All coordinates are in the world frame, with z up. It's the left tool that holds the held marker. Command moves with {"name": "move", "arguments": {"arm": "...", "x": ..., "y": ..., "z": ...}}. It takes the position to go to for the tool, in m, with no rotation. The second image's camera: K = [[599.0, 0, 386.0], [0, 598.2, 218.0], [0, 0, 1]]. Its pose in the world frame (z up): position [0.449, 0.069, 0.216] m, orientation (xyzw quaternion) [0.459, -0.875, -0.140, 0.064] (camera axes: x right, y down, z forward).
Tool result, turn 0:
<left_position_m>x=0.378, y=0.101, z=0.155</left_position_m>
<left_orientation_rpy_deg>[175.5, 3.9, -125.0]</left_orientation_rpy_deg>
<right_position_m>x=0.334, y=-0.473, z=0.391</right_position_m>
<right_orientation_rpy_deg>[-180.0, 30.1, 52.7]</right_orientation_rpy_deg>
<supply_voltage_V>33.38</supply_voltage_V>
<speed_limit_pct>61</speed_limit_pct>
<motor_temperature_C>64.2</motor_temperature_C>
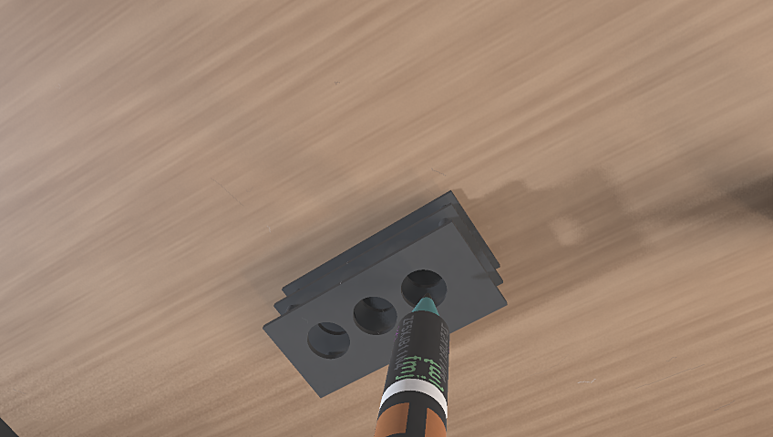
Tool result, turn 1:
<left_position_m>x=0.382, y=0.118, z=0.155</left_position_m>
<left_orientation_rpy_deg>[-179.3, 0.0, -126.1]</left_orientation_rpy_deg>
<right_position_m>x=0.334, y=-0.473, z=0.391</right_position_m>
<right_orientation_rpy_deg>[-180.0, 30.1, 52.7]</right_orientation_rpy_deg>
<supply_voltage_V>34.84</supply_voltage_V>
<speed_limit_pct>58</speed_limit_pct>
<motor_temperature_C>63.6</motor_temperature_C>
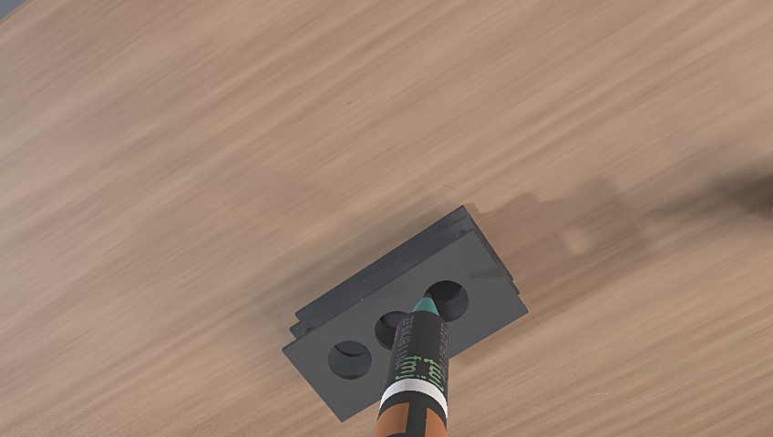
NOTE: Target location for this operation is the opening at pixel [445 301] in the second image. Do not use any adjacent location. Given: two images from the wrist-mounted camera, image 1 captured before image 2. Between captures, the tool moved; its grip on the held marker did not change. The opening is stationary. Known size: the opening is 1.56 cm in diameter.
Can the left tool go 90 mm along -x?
{"name": "move", "arguments": {"arm": "left", "x": 0.292, "y": 0.118, "z": 0.155}}

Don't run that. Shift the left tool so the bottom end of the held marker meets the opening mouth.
{"name": "move", "arguments": {"arm": "left", "x": 0.373, "y": 0.116, "z": 0.146}}
